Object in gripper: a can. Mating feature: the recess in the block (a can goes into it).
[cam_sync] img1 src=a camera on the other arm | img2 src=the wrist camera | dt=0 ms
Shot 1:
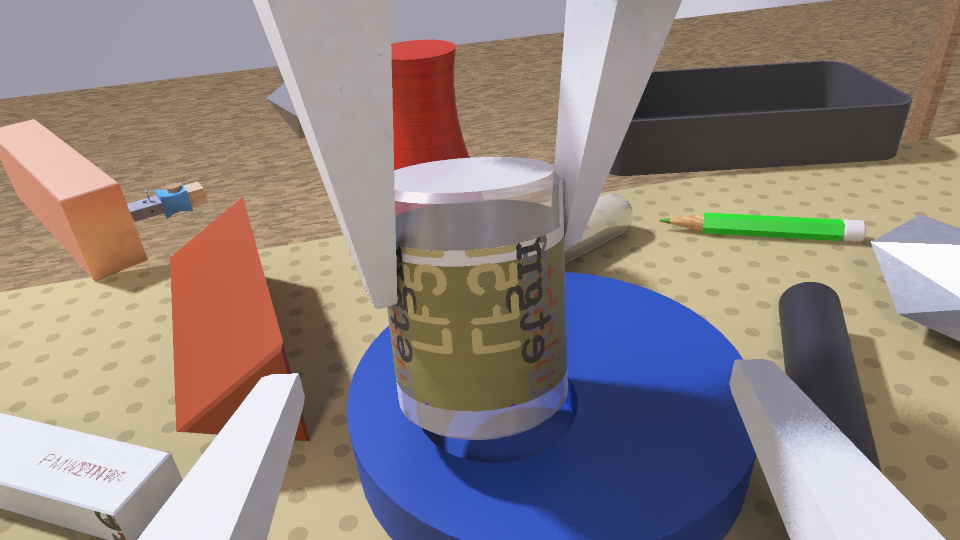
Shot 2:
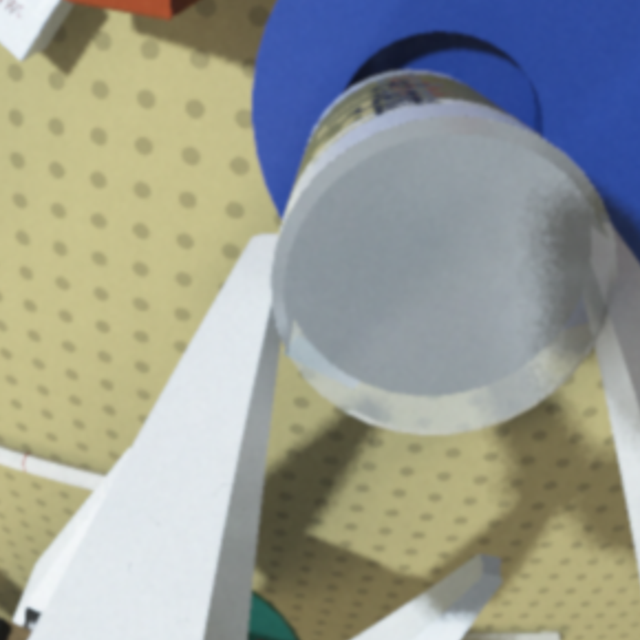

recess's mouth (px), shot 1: (496, 400)
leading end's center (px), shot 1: (483, 395)
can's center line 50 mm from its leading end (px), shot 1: (471, 232)
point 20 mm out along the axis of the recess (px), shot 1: (493, 350)
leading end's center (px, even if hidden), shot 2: (410, 176)
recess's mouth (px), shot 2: (439, 133)
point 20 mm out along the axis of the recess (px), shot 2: (443, 168)
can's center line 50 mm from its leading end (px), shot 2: (437, 255)
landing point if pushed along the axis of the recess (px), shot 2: (410, 157)
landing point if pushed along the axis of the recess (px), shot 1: (485, 421)
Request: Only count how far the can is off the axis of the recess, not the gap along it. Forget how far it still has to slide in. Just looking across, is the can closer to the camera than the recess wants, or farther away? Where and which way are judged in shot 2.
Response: farther away
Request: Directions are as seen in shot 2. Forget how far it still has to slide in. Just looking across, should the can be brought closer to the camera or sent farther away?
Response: closer
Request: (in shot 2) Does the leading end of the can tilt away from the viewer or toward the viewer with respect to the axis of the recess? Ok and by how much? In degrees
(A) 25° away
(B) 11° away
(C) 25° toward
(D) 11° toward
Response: B
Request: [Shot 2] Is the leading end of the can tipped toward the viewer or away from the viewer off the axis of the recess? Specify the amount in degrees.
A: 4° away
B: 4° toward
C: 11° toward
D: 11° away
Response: D
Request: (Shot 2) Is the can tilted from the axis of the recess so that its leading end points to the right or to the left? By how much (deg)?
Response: left, 5°
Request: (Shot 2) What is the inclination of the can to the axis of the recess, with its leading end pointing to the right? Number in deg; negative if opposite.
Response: -5
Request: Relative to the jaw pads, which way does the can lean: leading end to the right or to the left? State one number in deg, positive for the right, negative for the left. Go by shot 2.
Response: -5
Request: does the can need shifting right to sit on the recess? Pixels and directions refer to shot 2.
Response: yes
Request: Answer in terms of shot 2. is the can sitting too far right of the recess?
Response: no
